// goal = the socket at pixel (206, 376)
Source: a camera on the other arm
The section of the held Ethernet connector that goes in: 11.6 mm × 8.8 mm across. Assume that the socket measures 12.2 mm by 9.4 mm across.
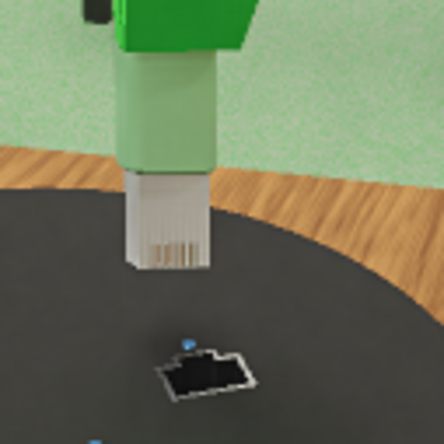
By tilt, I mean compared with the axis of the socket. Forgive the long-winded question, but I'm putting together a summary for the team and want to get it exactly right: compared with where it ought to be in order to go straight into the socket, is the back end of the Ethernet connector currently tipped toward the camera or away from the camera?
Away
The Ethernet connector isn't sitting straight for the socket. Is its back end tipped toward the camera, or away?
Away
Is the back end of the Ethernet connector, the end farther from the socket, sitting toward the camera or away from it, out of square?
Away from it
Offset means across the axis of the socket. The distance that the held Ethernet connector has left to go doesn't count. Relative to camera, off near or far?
Far
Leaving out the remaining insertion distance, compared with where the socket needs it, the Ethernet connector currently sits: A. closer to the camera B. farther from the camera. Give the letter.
B
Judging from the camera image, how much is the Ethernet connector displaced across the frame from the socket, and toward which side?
6 mm toward the left
